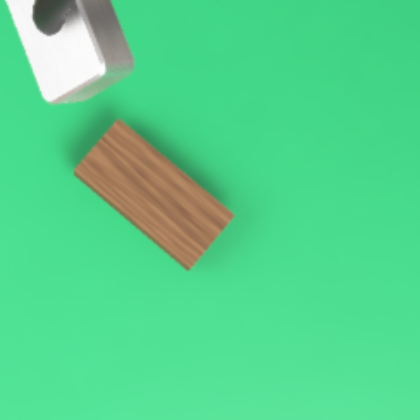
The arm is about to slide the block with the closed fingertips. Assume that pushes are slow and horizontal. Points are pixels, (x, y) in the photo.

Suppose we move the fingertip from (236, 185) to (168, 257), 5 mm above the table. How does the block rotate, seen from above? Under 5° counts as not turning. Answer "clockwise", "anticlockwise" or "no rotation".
clockwise
